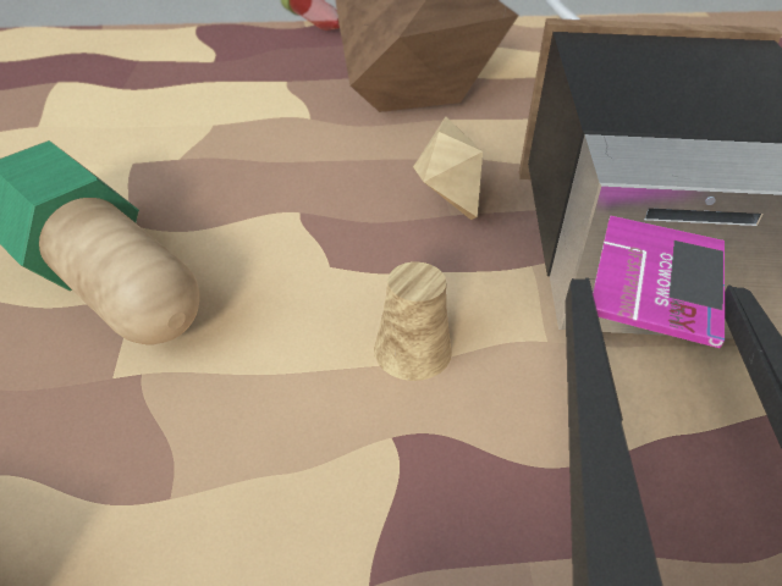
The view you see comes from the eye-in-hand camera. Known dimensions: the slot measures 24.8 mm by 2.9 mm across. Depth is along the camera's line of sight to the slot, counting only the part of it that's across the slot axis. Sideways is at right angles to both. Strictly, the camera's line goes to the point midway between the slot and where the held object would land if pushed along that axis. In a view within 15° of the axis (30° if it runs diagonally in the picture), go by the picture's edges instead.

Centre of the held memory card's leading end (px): (665, 231)
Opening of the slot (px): (703, 216)
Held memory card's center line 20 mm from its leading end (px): (658, 287)
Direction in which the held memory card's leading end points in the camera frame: [0.35, -0.63, 0.70]
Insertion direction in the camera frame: [0.06, -0.68, 0.73]
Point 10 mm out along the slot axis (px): (716, 244)
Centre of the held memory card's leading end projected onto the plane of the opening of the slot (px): (658, 215)
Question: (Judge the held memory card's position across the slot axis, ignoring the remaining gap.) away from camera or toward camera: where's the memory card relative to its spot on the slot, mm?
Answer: toward camera, 5.4 mm
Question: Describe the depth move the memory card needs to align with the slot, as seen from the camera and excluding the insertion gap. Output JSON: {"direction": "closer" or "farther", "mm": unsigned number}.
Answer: {"direction": "farther", "mm": 5.4}
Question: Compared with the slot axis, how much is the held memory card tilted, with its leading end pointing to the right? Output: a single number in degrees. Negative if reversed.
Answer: 14
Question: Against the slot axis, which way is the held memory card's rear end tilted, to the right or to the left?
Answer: Left
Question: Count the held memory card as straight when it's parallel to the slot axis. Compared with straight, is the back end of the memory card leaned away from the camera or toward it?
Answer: Toward the camera
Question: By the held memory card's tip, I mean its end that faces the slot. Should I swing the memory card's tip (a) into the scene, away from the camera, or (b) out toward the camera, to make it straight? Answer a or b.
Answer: b
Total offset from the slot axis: 9.8 mm
